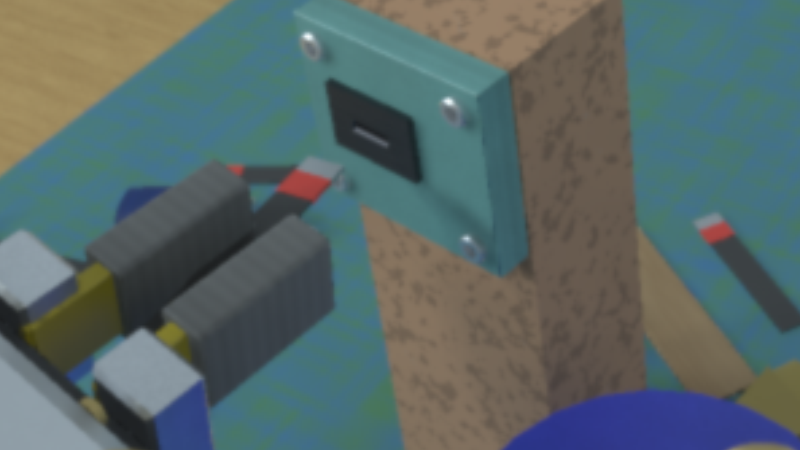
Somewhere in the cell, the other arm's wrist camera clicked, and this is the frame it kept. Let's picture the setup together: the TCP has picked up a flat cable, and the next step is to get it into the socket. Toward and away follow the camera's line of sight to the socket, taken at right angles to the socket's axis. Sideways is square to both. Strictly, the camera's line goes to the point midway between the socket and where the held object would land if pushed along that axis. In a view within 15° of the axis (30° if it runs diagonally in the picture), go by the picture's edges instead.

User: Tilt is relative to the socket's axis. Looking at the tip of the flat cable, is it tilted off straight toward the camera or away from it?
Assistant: Away
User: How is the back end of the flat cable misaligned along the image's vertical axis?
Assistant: Tilted down
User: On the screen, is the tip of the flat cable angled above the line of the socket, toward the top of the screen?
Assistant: Yes
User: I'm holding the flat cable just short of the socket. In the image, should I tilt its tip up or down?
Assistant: Down
